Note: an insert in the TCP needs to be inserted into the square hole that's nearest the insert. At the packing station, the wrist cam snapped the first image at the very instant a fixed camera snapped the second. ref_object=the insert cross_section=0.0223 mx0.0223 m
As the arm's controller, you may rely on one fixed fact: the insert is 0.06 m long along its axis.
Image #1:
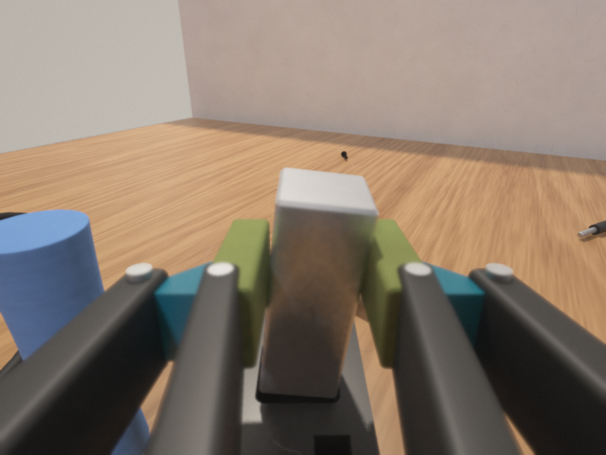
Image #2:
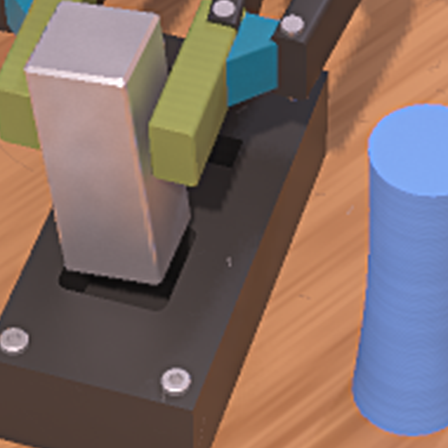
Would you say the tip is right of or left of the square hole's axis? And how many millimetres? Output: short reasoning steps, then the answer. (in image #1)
Tip at (298, 365), square hole at (297, 369)
Gap along the axis ≈ 3.0 mm
Pushed straight in, it lands at (298, 373)
Its miss has a component of 0.2 px right
Scale that way ≈ 3.17 px/mm
Offset = 0.2 / 3.17 = 0.1 mm
Final answer: right, 0.1 mm
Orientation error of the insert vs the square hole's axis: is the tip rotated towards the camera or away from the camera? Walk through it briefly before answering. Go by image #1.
Tip at (298, 365)
50 mm back along its center line: (320, 223)
If it were straight, that would be at (296, 218)
The difference has a component of 4.3 px towards the camera
At about 1.65 px/mm, that's 4.3 / 1.65 = 2.6 mm
Its top leans asin(2.6 / 50) = 3° that way, so its tip points away from the camera
Final answer: away
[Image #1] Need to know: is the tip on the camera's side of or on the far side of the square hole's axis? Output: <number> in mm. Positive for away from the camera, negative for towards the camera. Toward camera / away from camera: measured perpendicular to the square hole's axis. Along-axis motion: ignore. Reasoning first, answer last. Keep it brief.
Image #1: tip at (298, 365), square hole at (297, 369)
Image #2: tip at (129, 243), square hole at (127, 257)
Let g be the gap along the axis, d the offset away from image #1's camera, and s the offset to the right in image #1
s ≈ 0.1 mm
In image #1 it looks 1.0 mm out along the axis: 0.69 g + 0.72 d = 1.0
In image #2 it looks 3.0 mm out along the axis: 0.63 g - 0.73 d + 0.27 s = 3.0
Solving: g = 3.0 mm, d = -1.5 mm
Final answer: -1.5
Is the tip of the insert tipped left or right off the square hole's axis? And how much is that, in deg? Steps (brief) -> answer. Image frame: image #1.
Tip at (298, 365)
50 mm back along its center line: (320, 223)
If it were straight, that would be at (296, 218)
The difference has a component of 23.1 px right
At about 4.0 px/mm, that's 23.1 / 4.0 = 5.8 mm
Its top leans asin(5.8 / 50) = 7° that way, so its tip points left
Final answer: left, 7°
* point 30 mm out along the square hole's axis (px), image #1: (297, 290)
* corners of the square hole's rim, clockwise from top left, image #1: (262, 341), (334, 341), (341, 403), (253, 403)
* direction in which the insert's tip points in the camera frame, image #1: [-0.11, 0.88, 0.47]
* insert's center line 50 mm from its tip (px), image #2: (98, 75)
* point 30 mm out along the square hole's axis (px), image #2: (122, 167)
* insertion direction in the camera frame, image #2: [-0.03, 0.63, 0.78]
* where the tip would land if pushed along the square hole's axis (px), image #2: (129, 252)
